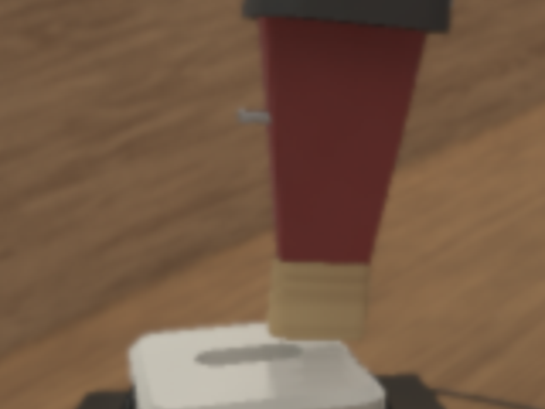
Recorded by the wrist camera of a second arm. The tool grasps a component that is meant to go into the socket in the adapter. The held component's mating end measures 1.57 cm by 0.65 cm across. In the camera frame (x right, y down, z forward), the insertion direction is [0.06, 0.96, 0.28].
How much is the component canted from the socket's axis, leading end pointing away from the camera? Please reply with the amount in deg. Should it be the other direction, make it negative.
-2
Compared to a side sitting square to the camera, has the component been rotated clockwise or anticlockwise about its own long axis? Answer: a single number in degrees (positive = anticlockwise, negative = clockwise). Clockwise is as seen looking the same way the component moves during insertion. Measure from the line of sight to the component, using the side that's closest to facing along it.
+15
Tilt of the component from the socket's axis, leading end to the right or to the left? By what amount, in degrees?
left, 7°
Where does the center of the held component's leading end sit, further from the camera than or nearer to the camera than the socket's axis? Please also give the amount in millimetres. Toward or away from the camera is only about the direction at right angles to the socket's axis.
further, 1.2 mm
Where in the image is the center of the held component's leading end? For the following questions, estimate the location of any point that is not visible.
[316, 335]
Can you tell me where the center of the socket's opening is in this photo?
[249, 354]
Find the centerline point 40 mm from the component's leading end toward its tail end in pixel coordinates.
[338, 76]
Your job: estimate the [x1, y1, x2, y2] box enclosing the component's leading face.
[269, 329, 362, 341]
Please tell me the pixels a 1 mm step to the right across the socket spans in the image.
6.4
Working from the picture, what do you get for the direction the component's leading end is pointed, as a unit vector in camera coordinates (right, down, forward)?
[-0.07, 0.96, 0.25]
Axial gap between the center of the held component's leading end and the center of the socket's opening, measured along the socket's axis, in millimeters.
2.3 mm
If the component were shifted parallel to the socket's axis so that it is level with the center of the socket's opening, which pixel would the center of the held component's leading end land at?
[316, 349]
